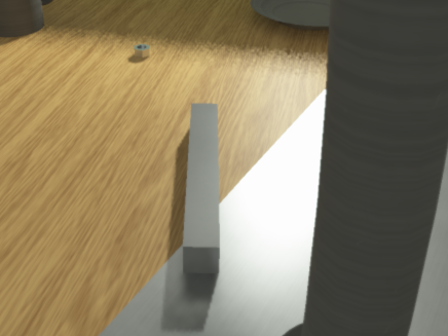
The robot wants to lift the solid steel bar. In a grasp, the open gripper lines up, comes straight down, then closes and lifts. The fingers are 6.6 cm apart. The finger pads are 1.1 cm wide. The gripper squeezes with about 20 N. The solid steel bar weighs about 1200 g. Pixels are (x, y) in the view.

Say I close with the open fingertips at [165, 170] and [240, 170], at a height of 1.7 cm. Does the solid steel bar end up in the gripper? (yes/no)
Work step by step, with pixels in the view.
Way in: clear.
The fingers overlap it by 0.8 cm from their tips.
Width at the pads: 2.7 cm
Once gripped, the pads press on it head-on.
Weight: about 1200 g
Center of mass: [202, 174], 0.1 cm horizontally from the middle of where it's gripped
The pads can hold that.
Answer: yes
